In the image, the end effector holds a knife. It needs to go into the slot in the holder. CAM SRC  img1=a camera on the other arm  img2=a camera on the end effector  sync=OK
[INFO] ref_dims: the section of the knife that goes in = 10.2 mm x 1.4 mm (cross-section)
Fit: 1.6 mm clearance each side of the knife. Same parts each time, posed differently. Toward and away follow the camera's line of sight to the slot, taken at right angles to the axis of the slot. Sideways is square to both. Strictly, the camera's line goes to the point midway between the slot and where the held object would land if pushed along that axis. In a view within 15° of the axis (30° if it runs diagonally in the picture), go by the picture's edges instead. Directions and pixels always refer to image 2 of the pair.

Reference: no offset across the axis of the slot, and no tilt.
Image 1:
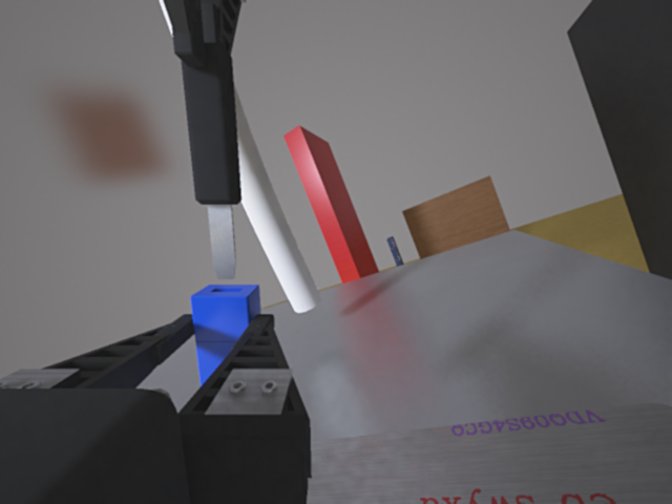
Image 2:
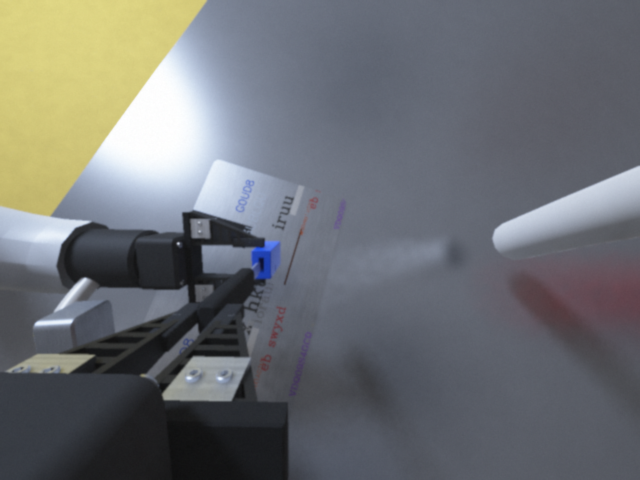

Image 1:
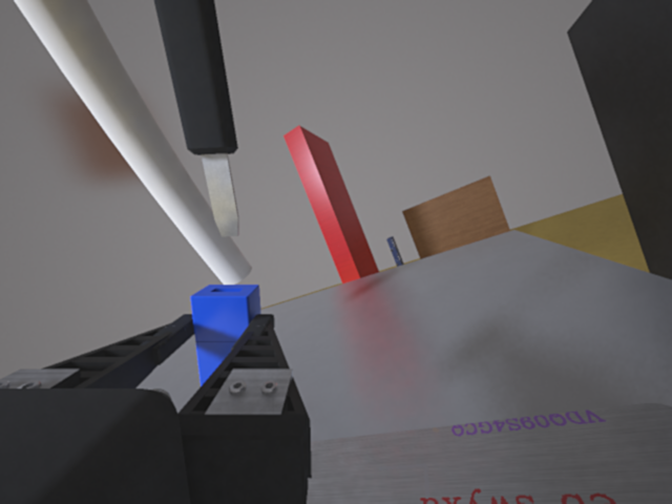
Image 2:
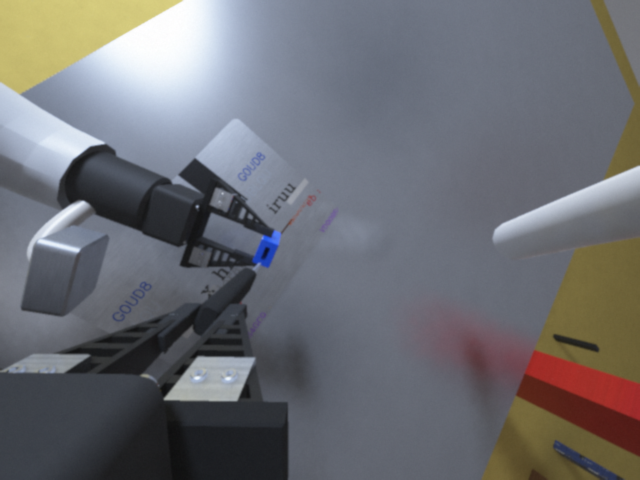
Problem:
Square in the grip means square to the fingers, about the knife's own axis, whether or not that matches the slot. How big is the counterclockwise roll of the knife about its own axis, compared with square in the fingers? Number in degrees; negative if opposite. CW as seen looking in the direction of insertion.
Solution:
-24.4
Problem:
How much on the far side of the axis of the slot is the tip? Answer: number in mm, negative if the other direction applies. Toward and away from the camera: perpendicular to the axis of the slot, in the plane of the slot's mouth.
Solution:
+3.9
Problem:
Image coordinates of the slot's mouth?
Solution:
x=265, y=253
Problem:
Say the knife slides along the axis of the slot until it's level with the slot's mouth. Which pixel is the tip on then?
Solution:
x=262, y=256
